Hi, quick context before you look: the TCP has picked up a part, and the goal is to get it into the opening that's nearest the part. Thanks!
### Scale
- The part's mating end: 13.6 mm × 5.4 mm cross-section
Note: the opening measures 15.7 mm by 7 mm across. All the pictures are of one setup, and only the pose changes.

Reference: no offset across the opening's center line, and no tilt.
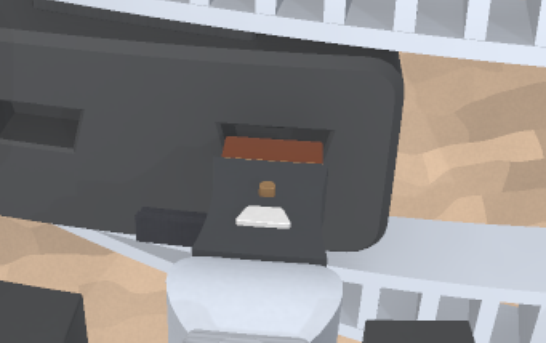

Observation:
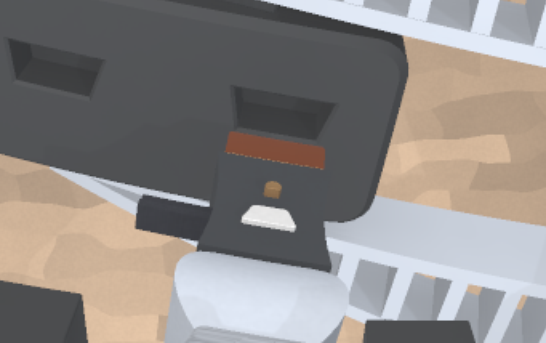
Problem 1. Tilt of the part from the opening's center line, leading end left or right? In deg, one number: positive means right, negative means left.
0
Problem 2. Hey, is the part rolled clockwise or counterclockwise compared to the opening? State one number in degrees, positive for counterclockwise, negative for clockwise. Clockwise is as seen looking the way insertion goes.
0
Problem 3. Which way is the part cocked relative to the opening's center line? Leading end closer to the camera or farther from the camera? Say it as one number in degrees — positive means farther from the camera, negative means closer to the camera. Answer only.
0
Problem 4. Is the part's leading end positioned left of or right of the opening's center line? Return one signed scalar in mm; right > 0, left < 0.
-0.3
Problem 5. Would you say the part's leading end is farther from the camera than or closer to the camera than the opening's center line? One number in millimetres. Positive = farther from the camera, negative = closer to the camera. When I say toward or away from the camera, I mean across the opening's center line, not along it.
0.1
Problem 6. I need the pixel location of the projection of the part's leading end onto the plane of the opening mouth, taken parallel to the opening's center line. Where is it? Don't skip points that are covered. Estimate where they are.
[278, 117]

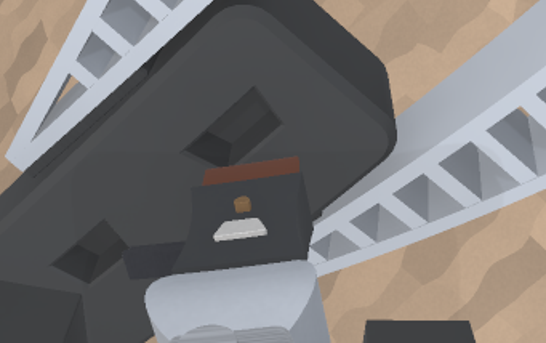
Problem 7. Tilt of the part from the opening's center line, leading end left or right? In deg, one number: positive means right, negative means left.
-1
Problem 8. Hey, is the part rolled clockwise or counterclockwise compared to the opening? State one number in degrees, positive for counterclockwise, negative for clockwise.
-36
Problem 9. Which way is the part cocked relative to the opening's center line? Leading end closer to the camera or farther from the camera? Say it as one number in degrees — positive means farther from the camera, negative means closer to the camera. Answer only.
5
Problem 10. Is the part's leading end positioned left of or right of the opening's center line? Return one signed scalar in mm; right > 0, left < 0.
3.7
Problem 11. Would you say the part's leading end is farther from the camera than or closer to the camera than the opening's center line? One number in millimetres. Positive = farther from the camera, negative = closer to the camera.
2.6
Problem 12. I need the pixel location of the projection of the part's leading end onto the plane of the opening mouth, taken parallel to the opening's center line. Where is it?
[258, 154]

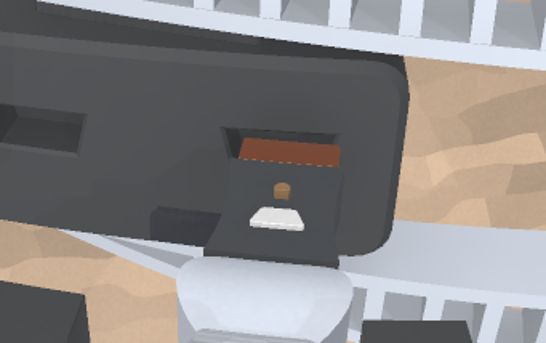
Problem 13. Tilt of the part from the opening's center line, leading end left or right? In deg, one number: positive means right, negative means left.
2
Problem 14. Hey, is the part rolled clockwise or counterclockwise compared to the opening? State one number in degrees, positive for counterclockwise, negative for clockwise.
0
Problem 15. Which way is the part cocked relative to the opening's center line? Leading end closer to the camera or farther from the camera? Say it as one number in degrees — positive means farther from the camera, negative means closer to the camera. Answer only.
0
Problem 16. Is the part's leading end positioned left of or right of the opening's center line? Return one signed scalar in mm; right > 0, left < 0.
1.8
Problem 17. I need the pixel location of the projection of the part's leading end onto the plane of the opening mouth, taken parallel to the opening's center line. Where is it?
[291, 154]

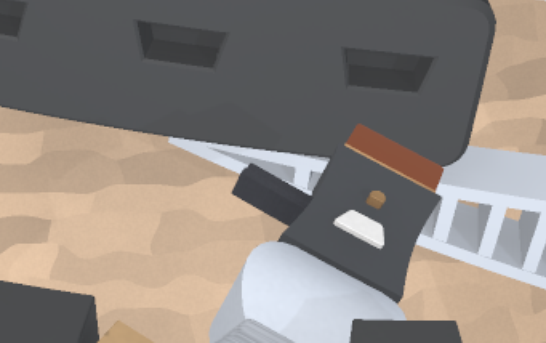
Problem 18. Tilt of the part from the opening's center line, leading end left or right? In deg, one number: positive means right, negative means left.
19
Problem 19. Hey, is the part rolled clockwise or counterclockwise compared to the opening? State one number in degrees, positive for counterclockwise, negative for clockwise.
-15
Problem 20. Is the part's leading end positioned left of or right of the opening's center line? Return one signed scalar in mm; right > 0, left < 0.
-0.5
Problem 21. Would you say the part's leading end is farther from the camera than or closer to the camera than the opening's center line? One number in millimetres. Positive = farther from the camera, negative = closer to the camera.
-2.5
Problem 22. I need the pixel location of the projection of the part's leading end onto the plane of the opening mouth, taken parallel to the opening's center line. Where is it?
[381, 60]
